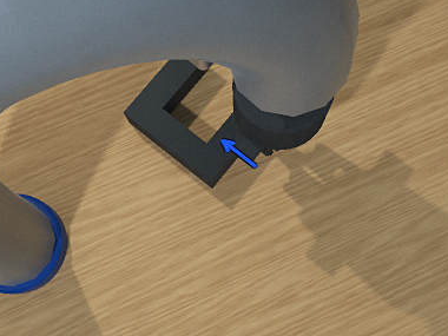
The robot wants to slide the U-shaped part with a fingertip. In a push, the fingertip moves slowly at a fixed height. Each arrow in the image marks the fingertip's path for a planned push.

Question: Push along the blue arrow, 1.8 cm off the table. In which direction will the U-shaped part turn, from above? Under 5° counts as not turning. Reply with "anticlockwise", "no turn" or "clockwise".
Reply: no turn
